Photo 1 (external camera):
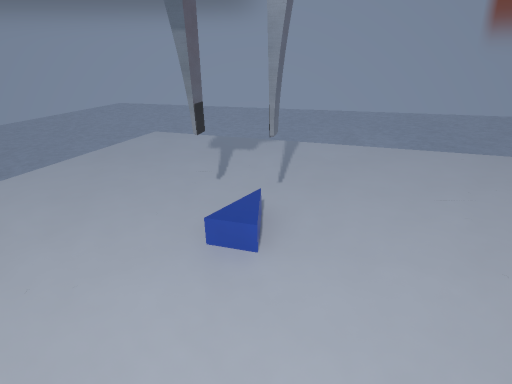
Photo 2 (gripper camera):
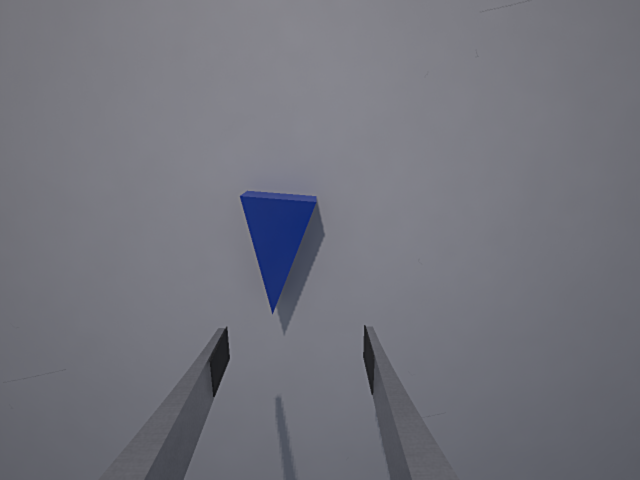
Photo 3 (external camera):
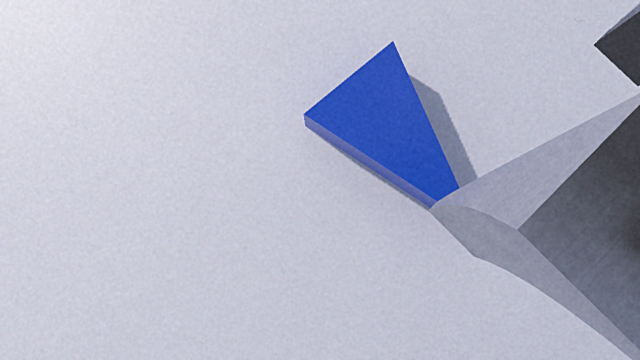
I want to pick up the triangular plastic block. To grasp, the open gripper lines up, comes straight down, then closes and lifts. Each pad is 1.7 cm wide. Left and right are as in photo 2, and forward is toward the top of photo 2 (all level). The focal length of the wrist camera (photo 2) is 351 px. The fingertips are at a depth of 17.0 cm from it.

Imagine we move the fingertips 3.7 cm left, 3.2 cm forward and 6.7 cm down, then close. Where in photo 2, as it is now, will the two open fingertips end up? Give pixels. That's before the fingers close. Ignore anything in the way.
(191, 242) and (293, 241)

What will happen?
A finger hits the triangular plastic block on the way in.

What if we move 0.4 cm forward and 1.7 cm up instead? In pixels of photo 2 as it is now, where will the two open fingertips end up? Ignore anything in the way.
(218, 357) and (369, 355)

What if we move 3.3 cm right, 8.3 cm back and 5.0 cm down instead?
(303, 410) and (398, 408)

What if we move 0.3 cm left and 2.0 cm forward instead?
(219, 305) and (358, 304)

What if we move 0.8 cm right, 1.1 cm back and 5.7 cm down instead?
(262, 310) and (363, 309)
